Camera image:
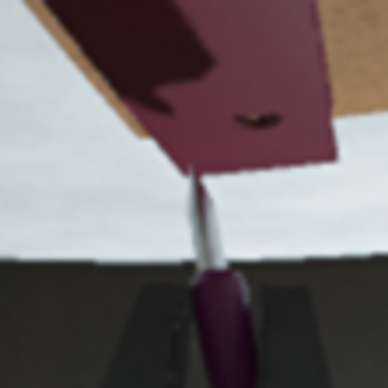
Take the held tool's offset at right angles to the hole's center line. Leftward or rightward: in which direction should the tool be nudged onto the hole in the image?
Rightward
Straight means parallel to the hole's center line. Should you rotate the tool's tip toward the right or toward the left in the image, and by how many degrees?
Toward the right, 8°
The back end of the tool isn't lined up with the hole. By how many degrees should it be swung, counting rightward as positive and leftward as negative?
-8°
